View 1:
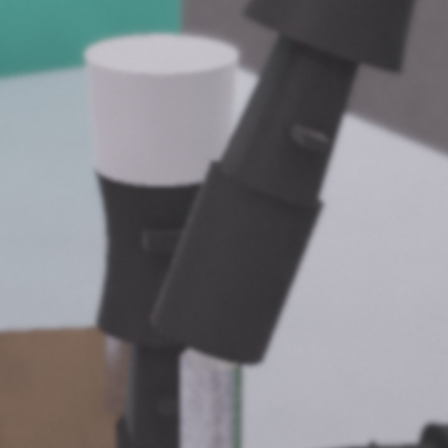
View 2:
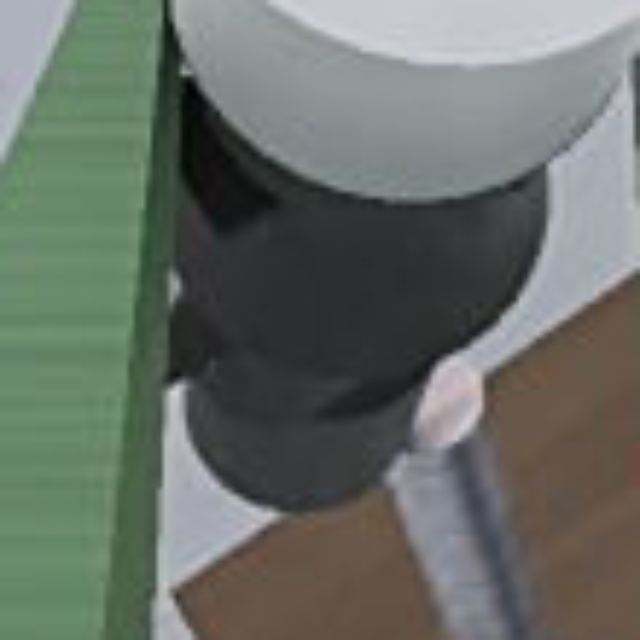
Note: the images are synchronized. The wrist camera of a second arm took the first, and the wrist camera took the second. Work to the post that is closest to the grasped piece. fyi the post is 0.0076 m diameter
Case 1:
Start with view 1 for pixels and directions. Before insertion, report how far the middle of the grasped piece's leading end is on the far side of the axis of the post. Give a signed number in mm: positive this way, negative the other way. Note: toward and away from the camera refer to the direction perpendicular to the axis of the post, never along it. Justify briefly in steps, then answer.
View 1: leading end at (206, 341), post at (213, 358)
View 2: leading end at (298, 400), post at (423, 399)
Let g be the gap along the axis, d the offset away from view 1's camera, and s the offset to the right in view 1
s ≈ -0.8 mm
In view 1 it looks 1.9 mm out along the axis: 0.92 g + 0.39 d = 1.9
In view 2 it looks -7.2 mm across the axis (right is positive): 0.99 d + 0.16 s = -7.2
Solving: g = 5.1 mm, d = -7.1 mm
=> -7.1
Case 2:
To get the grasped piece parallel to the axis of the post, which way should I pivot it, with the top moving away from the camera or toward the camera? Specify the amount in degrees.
Toward, 9°
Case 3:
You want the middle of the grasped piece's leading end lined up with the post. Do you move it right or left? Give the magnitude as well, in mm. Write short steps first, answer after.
Leading end at (206, 341), post at (213, 358)
Gap along the axis ≈ 5.1 mm
Pushed straight on, it lands at (206, 382)
Its miss has a component of 6.4 px left
Scale that way ≈ 8.45 px/mm
Offset = 6.4 / 8.45 = 0.8 mm
=> Right, 0.8 mm
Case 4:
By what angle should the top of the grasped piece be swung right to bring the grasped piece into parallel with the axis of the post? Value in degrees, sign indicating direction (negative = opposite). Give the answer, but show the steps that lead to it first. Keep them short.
Leading end at (206, 341)
30 mm back along its center line: (299, 100)
If it were straight, that would be at (208, 91)
The difference has a component of 91.3 px right
At about 8.94 px/mm, that's 91.3 / 8.94 = 10.2 mm
Its top leans asin(10.2 / 30) = 20° that way, so its leading end points left
=> -20
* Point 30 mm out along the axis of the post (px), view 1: (215, 117)
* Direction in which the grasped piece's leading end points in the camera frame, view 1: [-0.35, 0.92, 0.18]
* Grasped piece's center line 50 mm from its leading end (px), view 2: (378, 81)
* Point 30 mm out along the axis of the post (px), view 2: (326, 115)
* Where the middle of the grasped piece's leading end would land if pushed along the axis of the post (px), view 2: (315, 442)
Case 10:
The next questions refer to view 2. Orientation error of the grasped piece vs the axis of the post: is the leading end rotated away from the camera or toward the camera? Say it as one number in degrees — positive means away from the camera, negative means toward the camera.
19
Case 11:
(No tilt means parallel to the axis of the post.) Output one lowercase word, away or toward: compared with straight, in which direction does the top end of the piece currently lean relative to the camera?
toward
